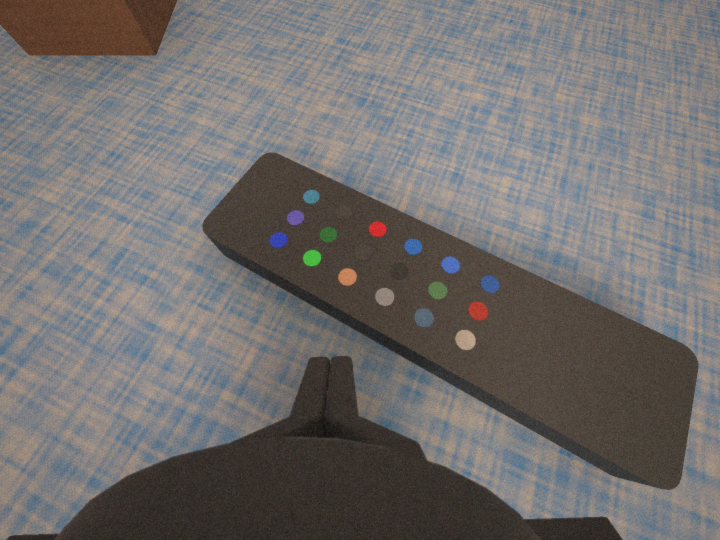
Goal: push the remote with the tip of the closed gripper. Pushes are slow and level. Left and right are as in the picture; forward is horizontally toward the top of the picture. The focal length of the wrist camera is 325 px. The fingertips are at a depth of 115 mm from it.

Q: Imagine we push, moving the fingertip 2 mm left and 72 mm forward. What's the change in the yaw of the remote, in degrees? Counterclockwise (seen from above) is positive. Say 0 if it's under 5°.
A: -26

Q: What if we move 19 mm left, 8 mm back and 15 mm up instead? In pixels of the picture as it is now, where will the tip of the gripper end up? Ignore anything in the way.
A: [264, 407]
